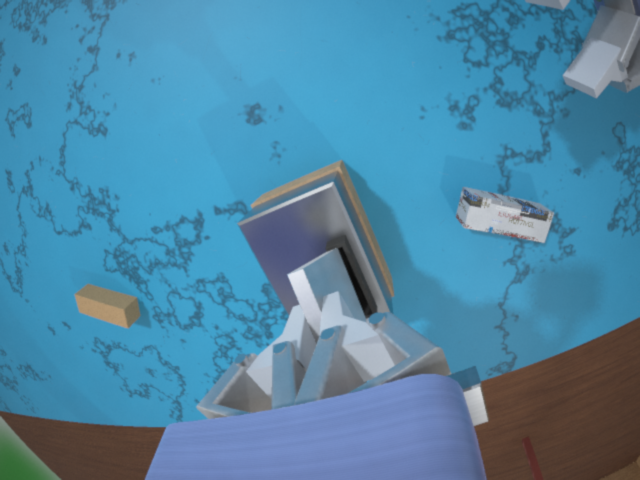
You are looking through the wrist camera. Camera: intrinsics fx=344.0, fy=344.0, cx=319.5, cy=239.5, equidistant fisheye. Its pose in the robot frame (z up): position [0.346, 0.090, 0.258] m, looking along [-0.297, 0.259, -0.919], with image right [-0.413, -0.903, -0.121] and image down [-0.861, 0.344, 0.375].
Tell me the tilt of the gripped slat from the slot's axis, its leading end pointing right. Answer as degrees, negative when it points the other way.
7.5
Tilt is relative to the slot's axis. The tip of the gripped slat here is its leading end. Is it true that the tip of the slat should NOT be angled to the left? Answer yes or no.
no
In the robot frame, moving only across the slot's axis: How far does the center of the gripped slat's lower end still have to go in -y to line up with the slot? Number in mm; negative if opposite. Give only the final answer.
1.7
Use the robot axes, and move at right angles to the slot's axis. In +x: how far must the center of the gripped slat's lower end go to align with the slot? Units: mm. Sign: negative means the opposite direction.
-1.8
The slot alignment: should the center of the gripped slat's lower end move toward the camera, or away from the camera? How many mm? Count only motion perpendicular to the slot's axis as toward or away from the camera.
away, 0.9 mm
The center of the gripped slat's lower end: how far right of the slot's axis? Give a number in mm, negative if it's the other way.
-2.3
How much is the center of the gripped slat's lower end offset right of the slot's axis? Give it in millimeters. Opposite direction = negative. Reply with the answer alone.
-2.3
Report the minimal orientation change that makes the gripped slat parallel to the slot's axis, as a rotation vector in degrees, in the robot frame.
[0, -18, 0]
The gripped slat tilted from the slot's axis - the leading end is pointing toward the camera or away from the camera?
away
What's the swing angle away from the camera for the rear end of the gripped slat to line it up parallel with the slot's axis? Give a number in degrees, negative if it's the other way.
16.3
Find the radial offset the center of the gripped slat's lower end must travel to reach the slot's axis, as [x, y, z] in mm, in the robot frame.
[-1.8, -1.7, 0.0]
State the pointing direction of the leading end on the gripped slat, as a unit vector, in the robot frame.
[-0.31, 0.01, -0.95]
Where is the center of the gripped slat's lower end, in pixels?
[347, 289]
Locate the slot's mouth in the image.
[352, 283]
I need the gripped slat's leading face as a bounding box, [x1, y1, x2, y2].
[326, 247, 368, 328]
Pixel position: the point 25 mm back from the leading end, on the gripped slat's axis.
[338, 302]
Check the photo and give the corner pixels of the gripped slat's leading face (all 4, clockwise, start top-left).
[326, 252], [337, 247], [368, 325], [357, 328]
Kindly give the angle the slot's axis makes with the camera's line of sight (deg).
29.4 deg
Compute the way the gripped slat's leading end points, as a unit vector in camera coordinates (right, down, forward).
[0.24, -0.09, 0.97]
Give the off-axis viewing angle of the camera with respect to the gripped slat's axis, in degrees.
16.1 deg
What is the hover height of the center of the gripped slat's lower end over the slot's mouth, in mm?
7.7 mm
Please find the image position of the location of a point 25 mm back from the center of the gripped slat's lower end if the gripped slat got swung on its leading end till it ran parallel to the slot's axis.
[344, 317]
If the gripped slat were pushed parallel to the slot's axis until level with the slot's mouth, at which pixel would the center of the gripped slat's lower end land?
[348, 281]
